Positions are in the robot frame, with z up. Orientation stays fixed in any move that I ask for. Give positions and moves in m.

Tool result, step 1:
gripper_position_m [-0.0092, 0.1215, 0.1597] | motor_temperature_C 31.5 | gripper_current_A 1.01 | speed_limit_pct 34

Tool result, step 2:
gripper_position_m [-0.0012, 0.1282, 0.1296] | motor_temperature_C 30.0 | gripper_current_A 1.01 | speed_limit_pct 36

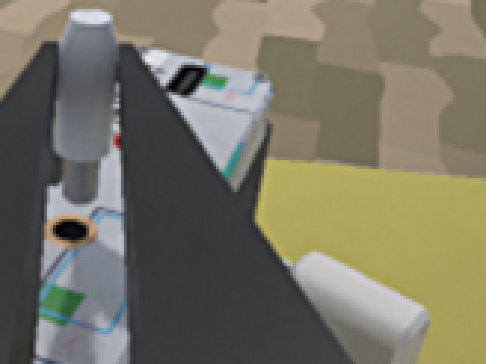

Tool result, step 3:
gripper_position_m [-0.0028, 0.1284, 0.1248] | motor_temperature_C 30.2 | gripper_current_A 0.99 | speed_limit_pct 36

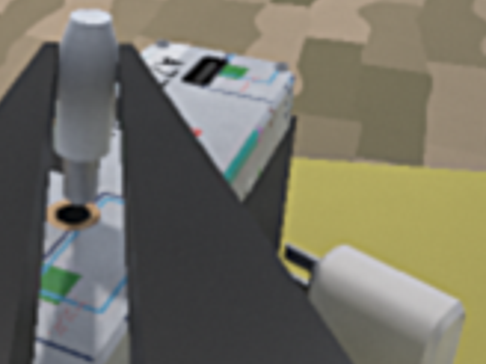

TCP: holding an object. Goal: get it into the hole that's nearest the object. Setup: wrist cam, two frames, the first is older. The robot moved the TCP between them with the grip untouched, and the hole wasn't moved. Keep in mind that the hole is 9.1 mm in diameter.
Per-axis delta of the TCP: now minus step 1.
[0.0064, 0.0069, -0.0349]

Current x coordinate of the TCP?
-0.0028 m

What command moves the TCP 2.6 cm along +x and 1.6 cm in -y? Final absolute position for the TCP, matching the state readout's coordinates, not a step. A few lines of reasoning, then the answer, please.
Now at [-0.0028, 0.1284, 0.1248]
Move by [0.0260, -0.0160, 0.0000]
x: -0.0028 + 0.0260 = 0.0232
y: 0.1284 - 0.0160 = 0.1124
z: 0.1248 + 0.0000 = 0.1248
Answer: [0.0232, 0.1124, 0.1248]
